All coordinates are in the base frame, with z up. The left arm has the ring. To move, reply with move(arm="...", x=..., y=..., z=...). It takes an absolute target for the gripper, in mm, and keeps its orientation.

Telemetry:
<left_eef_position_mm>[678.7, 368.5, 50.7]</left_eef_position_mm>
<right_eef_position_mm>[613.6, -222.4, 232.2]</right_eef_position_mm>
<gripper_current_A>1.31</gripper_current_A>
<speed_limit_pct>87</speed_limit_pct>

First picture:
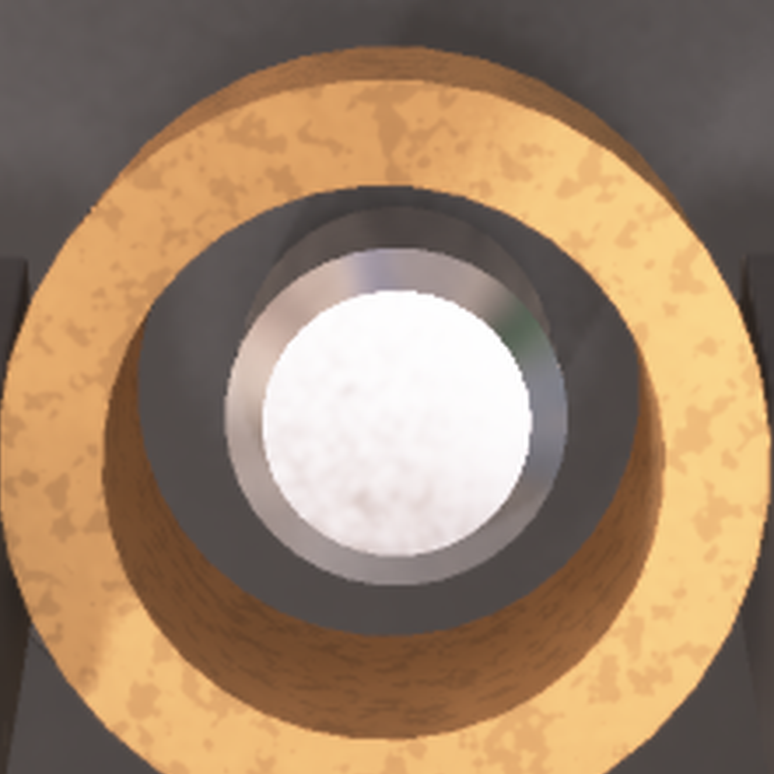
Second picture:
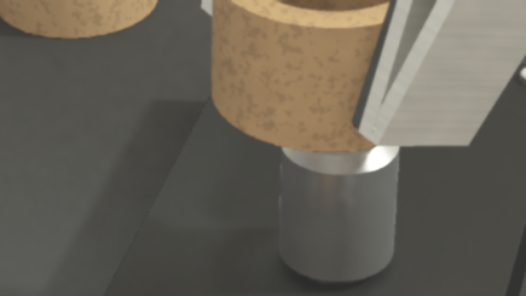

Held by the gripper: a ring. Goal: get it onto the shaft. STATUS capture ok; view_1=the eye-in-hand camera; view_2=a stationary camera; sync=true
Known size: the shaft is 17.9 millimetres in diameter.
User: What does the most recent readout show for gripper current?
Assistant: 1.31 A
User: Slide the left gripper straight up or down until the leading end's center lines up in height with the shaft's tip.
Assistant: move(arm="left", x=678.7, y=368.5, z=42.5)
